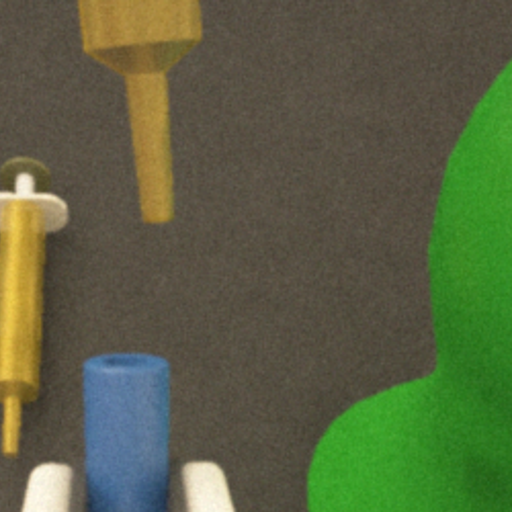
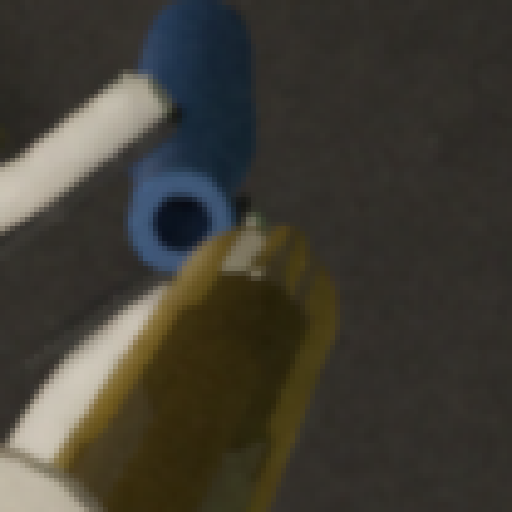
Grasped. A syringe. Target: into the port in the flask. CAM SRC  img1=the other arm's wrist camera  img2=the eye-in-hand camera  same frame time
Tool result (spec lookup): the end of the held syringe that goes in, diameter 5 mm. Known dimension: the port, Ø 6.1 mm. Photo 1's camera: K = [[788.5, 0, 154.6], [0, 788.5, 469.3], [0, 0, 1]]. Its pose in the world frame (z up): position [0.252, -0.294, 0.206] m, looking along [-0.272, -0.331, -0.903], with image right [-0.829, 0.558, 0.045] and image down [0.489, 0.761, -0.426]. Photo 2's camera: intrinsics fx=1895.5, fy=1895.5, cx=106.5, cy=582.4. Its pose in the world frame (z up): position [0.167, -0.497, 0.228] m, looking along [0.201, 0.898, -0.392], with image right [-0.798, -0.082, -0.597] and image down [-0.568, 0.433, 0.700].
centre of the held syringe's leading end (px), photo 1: (158, 219)
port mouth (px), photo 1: (126, 361)
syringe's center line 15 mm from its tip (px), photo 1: (147, 93)
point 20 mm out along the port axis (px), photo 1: (124, 192)
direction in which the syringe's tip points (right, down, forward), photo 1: [0.10, 0.90, 0.43]
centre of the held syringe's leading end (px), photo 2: (287, 246)
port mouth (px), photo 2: (181, 223)
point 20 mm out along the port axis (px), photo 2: (175, 279)
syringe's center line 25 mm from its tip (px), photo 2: (245, 327)
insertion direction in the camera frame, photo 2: [0.06, -0.43, 0.90]
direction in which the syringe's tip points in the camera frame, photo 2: [0.22, -0.42, 0.88]
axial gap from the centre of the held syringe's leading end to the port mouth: 17 mm
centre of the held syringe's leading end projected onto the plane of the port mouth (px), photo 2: (283, 201)
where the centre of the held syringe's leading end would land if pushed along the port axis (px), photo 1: (158, 348)

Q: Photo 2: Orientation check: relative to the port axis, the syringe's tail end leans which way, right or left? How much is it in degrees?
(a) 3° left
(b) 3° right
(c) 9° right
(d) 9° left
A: d

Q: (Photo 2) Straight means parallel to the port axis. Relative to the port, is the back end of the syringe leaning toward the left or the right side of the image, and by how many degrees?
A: Toward the left side, 9 degrees

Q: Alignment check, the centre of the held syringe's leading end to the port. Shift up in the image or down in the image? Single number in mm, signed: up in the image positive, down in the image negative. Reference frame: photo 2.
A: -2
